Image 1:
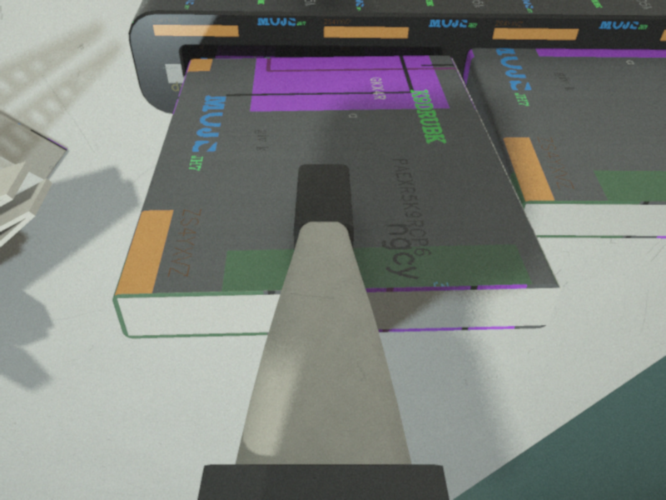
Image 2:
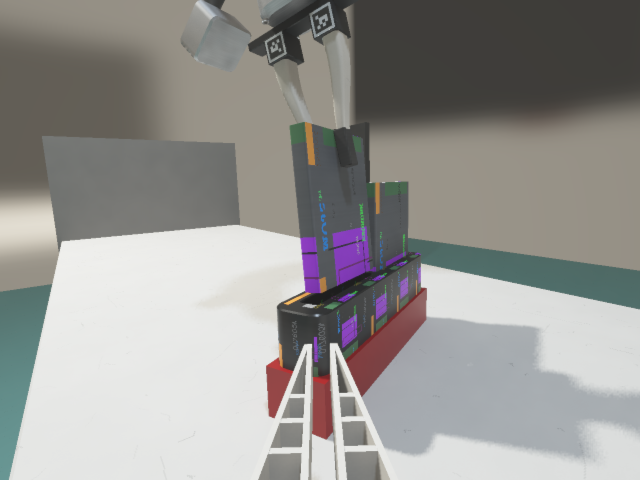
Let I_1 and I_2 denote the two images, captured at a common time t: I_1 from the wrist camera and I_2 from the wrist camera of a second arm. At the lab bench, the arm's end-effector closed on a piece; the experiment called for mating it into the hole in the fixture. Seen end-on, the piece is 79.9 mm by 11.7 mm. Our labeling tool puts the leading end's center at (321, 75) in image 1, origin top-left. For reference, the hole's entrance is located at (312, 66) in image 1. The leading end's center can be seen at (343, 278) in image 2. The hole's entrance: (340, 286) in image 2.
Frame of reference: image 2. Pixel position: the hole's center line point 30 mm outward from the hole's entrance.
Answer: (339, 243)
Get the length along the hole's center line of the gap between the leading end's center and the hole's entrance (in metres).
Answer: 0.0045 m
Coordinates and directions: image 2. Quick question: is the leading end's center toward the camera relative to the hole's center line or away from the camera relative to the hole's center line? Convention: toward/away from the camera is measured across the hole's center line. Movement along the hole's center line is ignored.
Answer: away
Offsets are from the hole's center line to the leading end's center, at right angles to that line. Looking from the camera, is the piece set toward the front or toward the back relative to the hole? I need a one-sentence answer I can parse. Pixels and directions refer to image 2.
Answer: It is set toward the back.
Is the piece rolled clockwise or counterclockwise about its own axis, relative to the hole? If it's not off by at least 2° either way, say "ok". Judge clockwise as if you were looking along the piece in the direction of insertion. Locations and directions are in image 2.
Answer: ok
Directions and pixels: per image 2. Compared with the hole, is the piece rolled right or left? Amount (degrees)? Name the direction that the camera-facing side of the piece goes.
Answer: right, 0.6°
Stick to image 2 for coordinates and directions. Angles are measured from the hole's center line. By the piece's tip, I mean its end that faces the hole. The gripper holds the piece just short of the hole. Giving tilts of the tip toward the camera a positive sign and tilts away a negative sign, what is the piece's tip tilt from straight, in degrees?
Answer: +4.0°
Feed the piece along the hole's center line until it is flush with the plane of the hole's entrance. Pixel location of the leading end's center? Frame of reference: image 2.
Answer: (343, 285)
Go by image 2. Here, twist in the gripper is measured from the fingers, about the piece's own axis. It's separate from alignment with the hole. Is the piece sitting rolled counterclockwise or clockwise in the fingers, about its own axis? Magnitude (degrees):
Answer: counterclockwise, 0.3°
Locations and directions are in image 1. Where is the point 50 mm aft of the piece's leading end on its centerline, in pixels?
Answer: (327, 163)
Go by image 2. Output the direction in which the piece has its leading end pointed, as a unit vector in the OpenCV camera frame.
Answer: [0.09, 0.99, 0.08]
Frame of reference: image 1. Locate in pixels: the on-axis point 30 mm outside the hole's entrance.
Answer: (311, 120)
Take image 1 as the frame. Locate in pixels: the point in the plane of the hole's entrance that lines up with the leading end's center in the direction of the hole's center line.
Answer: (321, 68)
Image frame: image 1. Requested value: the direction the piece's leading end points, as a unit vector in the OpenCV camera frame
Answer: [-0.03, -0.65, 0.76]
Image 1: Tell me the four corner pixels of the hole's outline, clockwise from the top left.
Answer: (180, 46), (443, 48), (438, 85), (186, 82)
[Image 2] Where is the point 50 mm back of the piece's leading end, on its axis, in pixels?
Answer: (337, 207)
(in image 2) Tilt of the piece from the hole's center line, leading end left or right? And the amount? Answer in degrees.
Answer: right, 3.7°
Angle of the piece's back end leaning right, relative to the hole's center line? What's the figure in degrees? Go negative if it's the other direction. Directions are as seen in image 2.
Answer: -3.7
